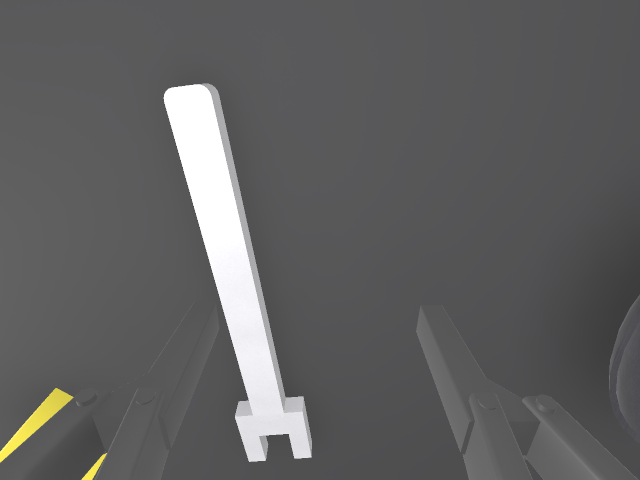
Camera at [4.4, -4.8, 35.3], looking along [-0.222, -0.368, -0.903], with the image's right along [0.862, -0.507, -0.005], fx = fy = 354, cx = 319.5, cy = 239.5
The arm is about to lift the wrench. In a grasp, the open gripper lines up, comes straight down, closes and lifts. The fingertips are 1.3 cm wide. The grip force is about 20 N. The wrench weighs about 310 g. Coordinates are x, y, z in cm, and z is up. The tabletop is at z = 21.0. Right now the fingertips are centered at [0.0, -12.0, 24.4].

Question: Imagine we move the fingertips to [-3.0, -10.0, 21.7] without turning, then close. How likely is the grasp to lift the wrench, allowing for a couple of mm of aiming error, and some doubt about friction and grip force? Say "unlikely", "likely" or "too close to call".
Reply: too close to call
